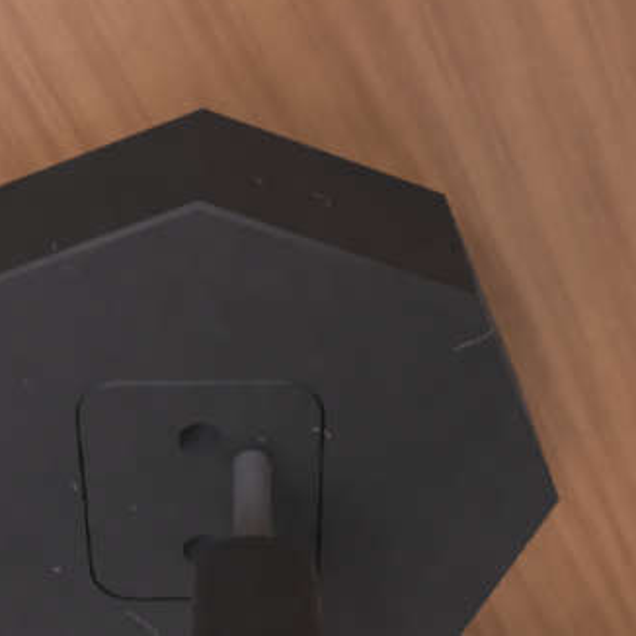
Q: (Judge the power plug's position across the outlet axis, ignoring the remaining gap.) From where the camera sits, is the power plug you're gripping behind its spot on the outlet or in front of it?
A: Behind
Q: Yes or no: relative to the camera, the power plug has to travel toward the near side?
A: Yes
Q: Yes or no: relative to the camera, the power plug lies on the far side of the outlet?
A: Yes
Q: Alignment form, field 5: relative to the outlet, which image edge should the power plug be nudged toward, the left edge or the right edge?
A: Left edge
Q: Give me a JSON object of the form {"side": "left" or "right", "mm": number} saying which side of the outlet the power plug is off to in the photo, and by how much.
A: {"side": "right", "mm": 6.2}
